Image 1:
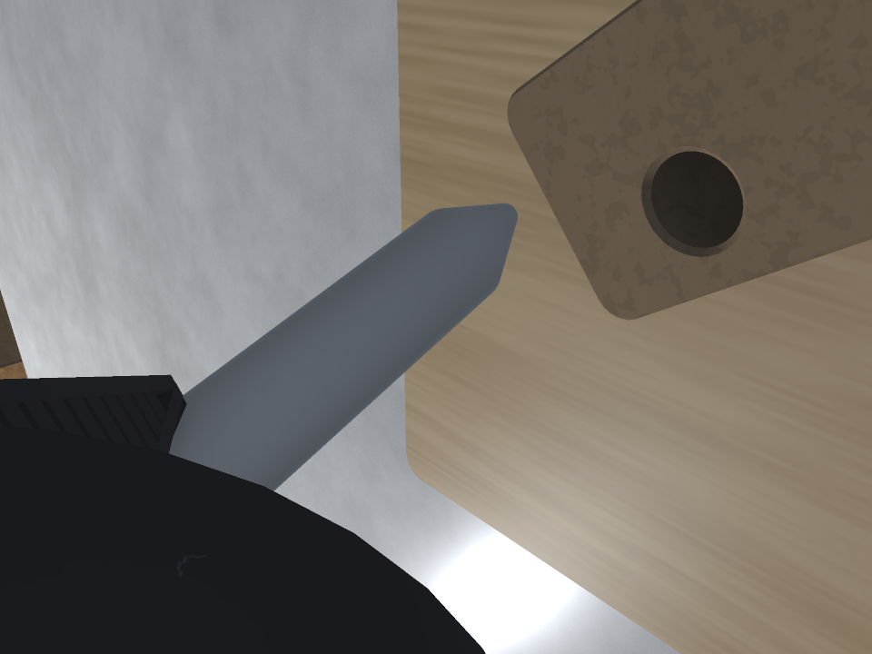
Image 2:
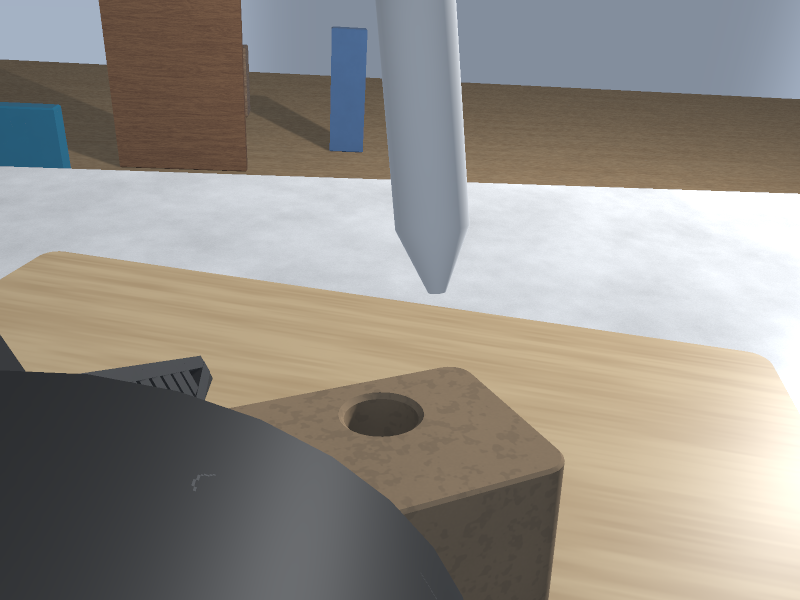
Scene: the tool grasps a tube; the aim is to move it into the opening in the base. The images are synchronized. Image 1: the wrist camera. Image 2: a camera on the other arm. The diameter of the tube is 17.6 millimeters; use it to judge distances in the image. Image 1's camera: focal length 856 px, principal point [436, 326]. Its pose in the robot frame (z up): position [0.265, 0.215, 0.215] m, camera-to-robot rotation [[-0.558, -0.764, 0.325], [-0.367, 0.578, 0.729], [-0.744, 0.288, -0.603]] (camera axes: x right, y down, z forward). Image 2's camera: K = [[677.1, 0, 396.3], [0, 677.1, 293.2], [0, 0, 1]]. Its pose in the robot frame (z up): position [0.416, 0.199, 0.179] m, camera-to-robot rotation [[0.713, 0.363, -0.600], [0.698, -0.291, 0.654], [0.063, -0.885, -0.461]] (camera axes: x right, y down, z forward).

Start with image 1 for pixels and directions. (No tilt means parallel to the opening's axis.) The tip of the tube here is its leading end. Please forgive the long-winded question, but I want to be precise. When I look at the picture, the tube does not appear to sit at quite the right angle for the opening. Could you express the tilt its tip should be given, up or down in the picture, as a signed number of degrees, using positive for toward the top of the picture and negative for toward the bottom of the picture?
-9°

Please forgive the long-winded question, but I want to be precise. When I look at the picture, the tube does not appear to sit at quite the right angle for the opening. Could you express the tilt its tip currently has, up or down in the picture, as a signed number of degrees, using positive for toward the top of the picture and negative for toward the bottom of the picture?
+9°

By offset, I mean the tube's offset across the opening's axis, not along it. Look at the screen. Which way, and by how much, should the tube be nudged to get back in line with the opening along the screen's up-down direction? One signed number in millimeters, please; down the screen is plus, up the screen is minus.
+15.5 mm

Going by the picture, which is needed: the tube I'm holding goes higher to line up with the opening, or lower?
lower

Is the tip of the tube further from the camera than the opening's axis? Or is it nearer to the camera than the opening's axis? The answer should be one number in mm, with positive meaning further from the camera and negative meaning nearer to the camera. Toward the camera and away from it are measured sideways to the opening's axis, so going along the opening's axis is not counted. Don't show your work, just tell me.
+7.6

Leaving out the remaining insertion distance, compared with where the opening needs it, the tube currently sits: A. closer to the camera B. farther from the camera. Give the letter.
B

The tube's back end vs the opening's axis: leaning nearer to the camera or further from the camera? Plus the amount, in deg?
2° nearer

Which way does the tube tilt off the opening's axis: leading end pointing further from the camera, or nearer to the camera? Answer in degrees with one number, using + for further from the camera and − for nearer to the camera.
+2

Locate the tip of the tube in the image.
[507, 214]

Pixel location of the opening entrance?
[691, 202]

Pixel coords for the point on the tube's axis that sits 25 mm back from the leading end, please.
[426, 280]

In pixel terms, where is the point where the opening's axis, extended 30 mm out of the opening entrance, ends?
[608, 254]

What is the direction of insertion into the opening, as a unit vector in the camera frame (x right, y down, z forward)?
[0.69, -0.40, 0.60]

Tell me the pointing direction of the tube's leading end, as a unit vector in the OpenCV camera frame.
[0.59, -0.52, 0.62]

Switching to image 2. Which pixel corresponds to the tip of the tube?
[436, 291]

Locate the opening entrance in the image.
[381, 413]

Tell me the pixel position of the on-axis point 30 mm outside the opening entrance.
[381, 313]

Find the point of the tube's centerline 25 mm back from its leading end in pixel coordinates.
[429, 188]

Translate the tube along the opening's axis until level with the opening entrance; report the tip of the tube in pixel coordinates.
[431, 434]

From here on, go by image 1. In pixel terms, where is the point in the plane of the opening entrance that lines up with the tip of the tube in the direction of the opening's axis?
[628, 152]

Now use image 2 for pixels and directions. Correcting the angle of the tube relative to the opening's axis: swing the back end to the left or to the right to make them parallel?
Right
